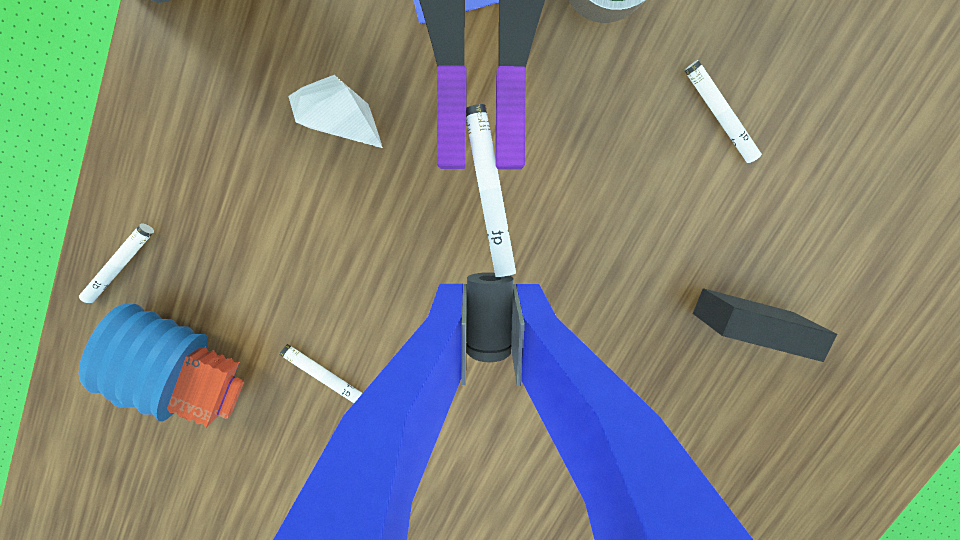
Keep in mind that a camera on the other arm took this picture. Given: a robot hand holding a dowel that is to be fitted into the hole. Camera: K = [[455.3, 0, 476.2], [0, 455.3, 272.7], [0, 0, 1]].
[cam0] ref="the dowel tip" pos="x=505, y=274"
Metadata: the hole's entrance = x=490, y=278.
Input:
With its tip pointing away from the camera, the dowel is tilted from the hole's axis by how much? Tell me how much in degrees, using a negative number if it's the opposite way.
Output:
-7.3
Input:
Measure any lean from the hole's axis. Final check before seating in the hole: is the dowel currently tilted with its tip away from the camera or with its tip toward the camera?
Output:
It is tilted with its tip 7.3° toward the camera.
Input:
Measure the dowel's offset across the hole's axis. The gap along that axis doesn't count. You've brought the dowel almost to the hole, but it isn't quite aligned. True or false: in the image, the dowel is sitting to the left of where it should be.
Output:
False
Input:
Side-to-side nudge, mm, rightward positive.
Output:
-5.5 mm
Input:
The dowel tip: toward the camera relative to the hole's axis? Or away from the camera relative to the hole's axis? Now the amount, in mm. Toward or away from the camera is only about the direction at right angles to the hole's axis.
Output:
Away, 1.2 mm
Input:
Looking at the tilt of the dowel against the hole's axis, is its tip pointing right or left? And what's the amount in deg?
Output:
Right, 11.7°
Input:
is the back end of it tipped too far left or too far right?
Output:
left
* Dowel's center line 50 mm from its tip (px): x=479, y=131
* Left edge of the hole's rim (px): x=478, y=277
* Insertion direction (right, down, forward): [-0.01, 0.97, 0.24]
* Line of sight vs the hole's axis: 75.4°
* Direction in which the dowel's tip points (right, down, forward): [0.19, 0.98, 0.11]
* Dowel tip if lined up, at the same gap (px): x=490, y=275
